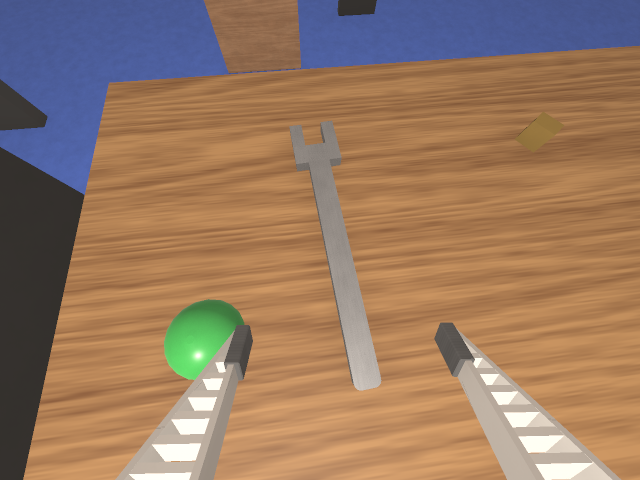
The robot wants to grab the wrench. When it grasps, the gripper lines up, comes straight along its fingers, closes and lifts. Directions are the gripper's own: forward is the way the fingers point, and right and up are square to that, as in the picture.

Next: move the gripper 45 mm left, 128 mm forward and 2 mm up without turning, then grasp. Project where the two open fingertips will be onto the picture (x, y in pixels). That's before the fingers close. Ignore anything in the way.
[234, 224] and [337, 223]

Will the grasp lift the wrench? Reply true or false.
false
